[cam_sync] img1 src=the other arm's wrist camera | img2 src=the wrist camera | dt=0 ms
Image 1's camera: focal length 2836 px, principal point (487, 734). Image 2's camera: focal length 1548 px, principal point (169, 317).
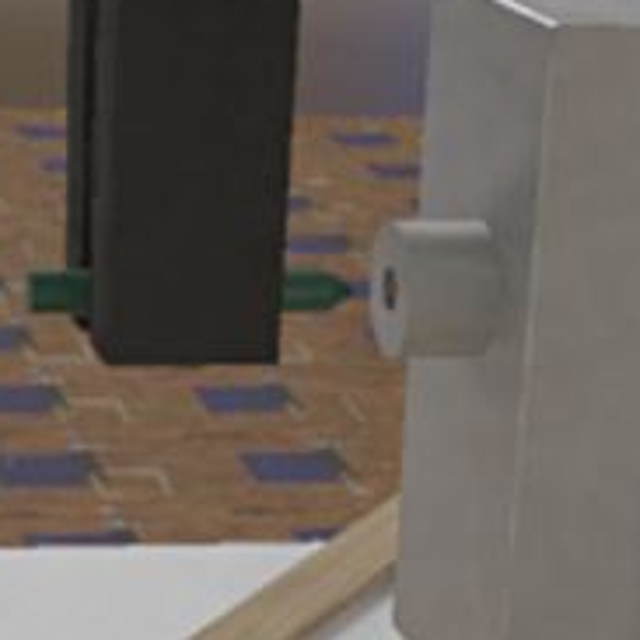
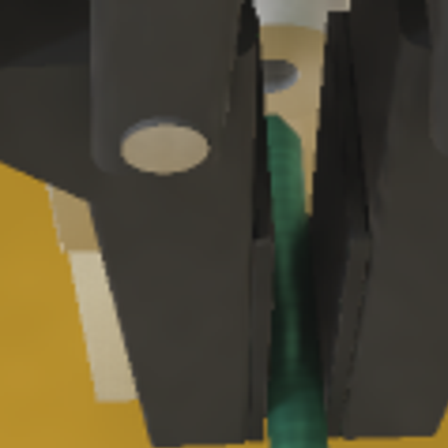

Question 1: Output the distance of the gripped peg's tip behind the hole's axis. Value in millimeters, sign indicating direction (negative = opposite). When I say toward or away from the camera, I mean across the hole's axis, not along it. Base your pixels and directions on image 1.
0.1
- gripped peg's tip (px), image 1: (350, 291)
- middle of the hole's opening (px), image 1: (389, 289)
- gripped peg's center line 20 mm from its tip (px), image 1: (167, 291)
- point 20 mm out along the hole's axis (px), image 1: (207, 290)
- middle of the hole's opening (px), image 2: (270, 76)
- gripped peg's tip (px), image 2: (272, 117)
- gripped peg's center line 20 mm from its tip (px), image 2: (288, 320)
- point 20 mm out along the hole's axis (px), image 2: (285, 273)
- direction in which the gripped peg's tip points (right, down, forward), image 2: [-0.03, -0.89, 0.46]
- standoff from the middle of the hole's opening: 4.3 mm
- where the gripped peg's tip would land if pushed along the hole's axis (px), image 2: (269, 77)
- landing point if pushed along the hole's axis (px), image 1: (389, 291)
